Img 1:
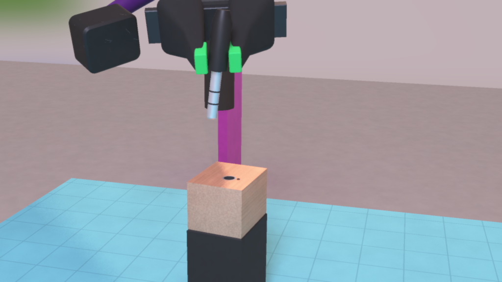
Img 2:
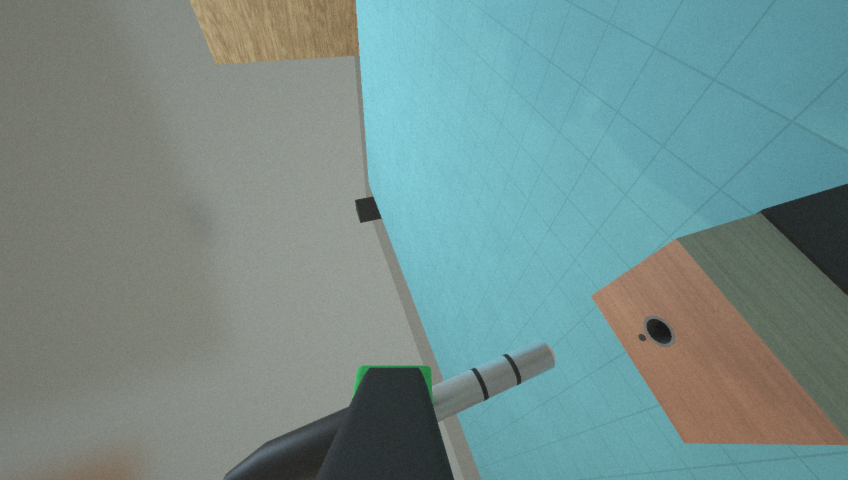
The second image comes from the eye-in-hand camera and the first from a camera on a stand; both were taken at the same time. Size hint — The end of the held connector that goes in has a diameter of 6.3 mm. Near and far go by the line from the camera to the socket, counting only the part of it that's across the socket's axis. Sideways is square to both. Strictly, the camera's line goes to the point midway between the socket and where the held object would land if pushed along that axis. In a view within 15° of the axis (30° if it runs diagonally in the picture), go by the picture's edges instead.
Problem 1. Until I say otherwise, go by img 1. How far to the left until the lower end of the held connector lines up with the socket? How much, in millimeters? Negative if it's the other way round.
-11
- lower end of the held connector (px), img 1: (211, 118)
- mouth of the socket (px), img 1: (229, 178)
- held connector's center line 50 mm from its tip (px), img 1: (220, 36)
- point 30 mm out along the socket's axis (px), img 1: (229, 131)
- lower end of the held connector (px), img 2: (548, 352)
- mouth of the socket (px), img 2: (658, 331)
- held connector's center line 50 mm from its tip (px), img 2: (318, 457)
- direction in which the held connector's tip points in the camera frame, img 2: [0.93, -0.31, 0.21]
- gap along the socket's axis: 38 mm
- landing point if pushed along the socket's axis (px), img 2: (676, 303)
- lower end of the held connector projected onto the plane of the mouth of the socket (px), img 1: (211, 178)
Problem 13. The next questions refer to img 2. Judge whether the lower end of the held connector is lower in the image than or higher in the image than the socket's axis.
higher
